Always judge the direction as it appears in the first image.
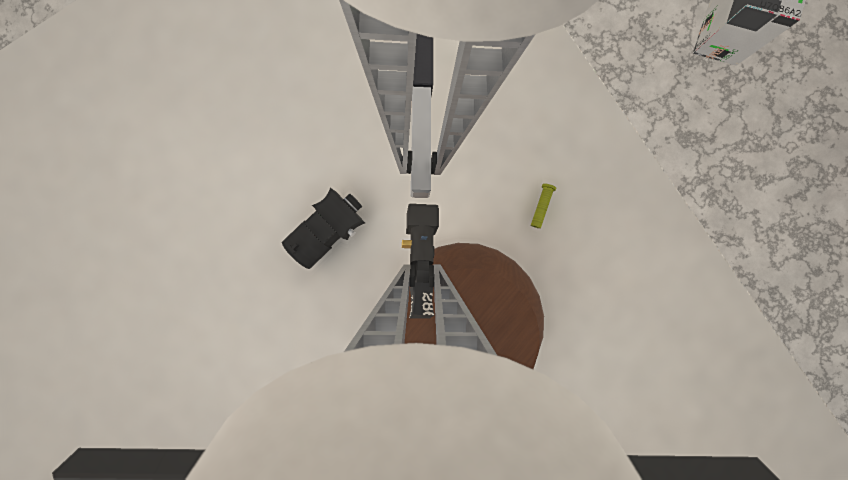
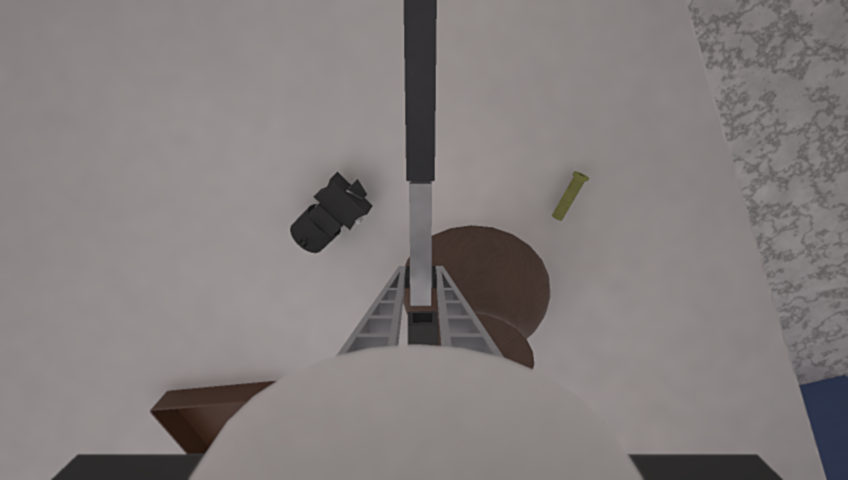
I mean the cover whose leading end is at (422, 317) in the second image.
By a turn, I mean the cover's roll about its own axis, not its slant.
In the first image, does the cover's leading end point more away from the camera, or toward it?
Away
